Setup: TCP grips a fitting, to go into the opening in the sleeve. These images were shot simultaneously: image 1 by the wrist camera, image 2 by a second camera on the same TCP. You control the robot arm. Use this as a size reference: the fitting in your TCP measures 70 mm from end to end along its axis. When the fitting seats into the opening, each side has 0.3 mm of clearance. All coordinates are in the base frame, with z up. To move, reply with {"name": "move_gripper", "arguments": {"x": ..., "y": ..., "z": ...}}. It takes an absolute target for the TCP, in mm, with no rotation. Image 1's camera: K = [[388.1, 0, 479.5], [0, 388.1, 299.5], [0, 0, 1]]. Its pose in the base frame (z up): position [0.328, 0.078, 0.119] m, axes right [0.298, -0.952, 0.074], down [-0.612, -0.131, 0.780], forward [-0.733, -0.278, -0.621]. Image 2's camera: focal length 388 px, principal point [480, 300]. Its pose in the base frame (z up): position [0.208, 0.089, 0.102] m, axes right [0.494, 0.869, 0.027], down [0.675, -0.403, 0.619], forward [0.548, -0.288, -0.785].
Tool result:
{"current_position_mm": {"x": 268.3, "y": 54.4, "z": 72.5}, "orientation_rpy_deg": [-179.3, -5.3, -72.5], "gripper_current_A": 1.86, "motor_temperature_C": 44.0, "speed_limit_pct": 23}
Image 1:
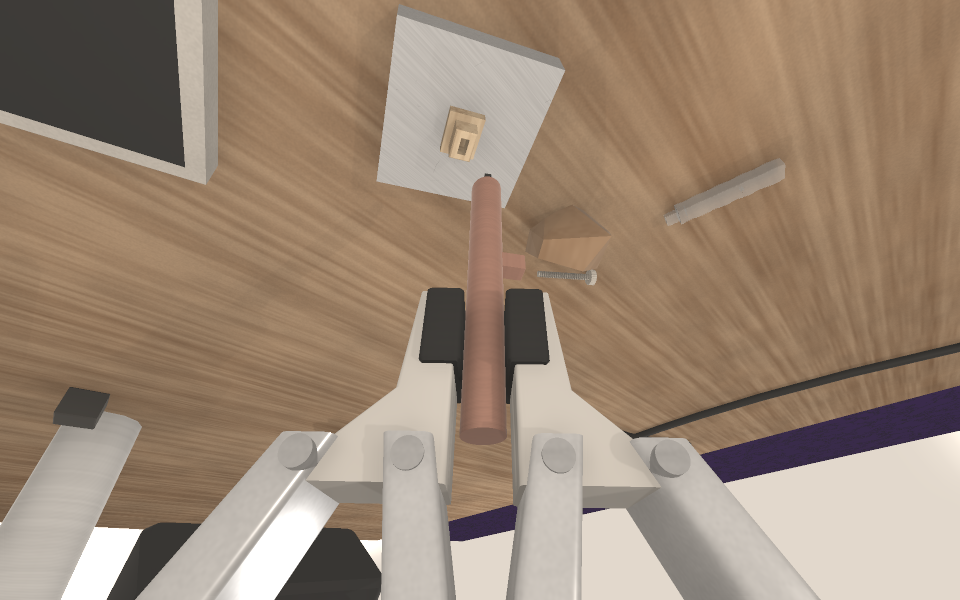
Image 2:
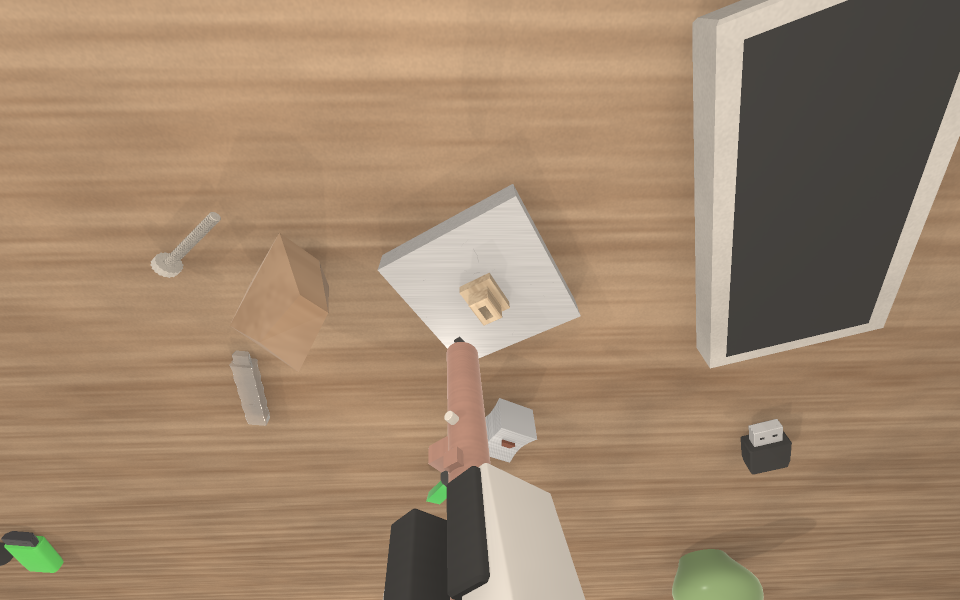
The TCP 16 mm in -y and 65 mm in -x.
{"name": "move_gripper", "arguments": {"x": 203.3, "y": 38.4, "z": 72.5}}
